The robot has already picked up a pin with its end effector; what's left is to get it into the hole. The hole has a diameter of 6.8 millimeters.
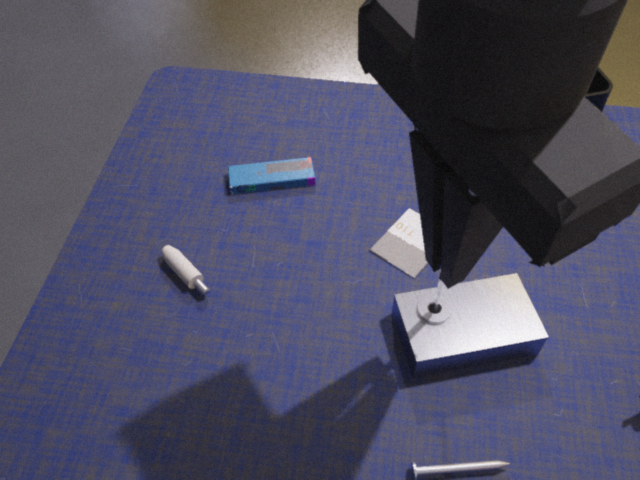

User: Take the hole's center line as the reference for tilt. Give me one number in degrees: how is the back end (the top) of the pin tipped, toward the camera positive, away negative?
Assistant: +7.9°
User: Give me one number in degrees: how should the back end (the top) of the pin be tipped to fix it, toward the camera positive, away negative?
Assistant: -7.9°
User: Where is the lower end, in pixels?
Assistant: (436, 304)
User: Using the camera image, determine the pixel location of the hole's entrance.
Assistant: (434, 307)
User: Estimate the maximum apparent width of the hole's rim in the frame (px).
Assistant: 13
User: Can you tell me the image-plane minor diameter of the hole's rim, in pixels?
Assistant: 10
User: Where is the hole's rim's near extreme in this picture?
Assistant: (433, 312)
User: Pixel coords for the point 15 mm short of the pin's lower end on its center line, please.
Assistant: (439, 292)
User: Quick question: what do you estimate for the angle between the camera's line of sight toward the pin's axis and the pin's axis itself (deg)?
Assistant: 26.5
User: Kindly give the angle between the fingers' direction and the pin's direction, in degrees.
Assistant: 0.0
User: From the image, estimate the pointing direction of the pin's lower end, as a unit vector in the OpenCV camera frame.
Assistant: [0.04, 0.52, 0.85]
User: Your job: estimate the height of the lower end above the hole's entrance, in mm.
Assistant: 4.3
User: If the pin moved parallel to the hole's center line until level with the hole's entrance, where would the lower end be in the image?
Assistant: (435, 309)
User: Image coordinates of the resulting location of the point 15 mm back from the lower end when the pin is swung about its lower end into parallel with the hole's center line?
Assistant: (440, 289)
